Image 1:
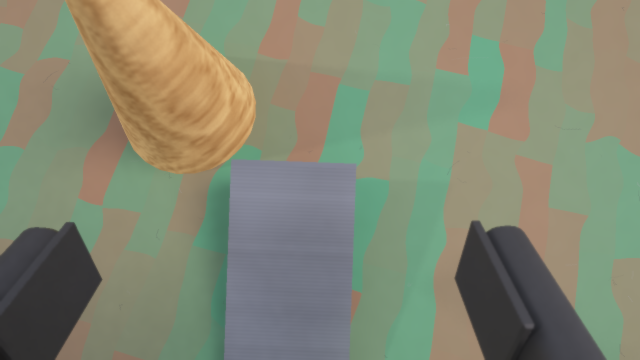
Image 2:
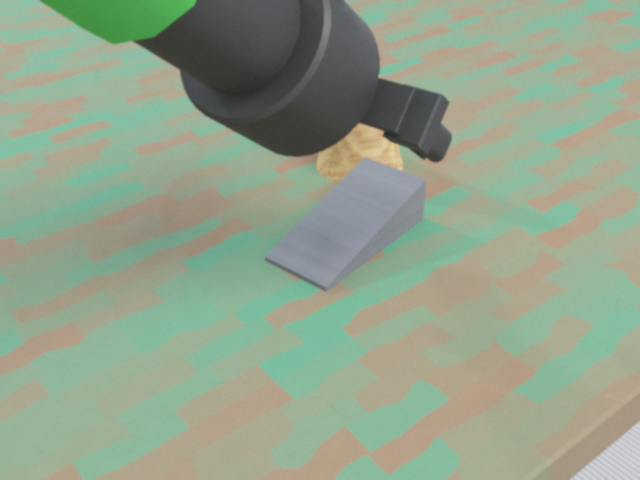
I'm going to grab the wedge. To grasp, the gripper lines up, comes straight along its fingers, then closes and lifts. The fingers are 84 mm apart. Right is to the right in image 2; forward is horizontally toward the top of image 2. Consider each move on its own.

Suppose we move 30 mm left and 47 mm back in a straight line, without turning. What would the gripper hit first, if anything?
Nothing

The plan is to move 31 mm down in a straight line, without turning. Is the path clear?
Yes

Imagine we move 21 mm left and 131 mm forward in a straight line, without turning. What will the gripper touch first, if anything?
The wooden cone

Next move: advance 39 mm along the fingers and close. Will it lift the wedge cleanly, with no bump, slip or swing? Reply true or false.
false

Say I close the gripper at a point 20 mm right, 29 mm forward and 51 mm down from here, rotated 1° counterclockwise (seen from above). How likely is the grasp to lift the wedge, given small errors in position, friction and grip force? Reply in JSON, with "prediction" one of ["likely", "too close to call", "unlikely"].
{"prediction": "likely"}

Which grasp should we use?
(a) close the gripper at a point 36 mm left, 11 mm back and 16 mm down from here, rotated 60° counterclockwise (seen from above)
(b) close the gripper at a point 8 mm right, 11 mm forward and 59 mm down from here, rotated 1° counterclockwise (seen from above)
(b)

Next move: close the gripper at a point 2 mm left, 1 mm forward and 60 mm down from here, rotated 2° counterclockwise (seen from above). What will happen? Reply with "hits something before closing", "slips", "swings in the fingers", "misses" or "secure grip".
secure grip

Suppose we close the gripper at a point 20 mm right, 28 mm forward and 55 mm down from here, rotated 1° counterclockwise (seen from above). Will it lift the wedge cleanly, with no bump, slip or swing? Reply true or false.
true

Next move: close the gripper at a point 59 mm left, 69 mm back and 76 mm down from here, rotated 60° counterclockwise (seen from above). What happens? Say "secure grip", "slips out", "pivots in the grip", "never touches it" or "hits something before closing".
hits something before closing
